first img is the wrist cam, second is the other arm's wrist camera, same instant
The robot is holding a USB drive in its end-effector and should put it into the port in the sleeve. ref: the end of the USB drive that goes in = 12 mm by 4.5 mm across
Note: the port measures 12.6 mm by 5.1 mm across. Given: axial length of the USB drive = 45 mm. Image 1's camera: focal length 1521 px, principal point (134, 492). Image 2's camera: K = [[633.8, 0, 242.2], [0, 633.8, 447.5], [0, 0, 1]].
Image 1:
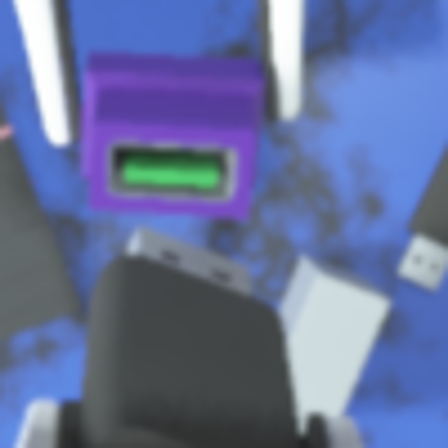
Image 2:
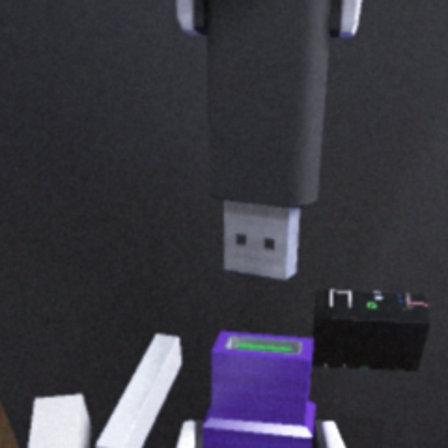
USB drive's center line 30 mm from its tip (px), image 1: (190, 400)
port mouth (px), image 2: (263, 345)
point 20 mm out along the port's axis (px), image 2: (269, 228)
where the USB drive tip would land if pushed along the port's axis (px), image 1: (185, 224)
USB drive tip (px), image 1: (186, 264)
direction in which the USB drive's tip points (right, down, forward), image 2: [-0.02, 0.85, 0.53]

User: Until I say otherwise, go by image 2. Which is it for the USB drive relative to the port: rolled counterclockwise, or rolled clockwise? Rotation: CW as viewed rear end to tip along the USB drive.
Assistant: clockwise

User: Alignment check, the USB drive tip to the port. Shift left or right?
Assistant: right

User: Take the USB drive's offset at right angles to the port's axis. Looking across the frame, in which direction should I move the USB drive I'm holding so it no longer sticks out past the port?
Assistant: To the right.
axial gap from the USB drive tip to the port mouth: 11.2 mm
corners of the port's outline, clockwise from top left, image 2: (230, 336), (300, 342), (298, 353), (226, 348)
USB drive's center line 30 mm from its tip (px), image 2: (265, 73)
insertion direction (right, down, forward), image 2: [-0.02, 0.84, 0.53]
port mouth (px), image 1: (171, 171)

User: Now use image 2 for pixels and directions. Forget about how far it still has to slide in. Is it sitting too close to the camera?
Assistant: No
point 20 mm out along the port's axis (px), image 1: (170, 240)
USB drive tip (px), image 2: (259, 271)
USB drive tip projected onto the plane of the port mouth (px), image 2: (257, 332)
